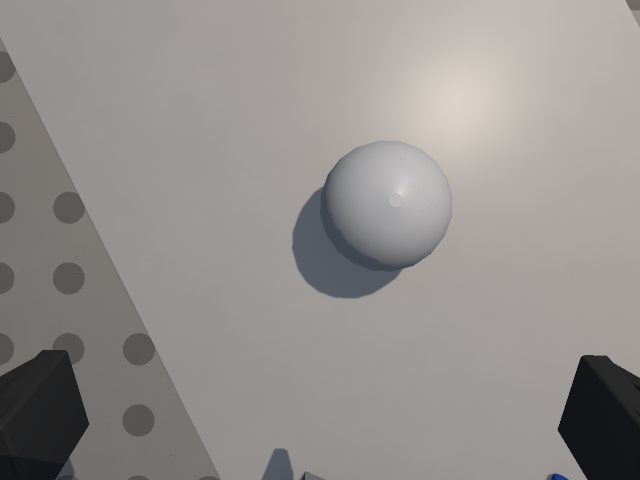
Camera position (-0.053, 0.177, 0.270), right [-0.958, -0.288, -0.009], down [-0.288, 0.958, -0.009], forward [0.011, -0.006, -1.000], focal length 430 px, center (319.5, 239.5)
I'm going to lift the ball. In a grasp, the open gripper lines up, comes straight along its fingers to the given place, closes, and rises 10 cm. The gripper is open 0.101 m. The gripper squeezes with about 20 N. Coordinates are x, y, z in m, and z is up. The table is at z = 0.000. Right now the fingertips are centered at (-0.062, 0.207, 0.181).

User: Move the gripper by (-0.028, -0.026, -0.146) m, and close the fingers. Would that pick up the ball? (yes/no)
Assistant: no
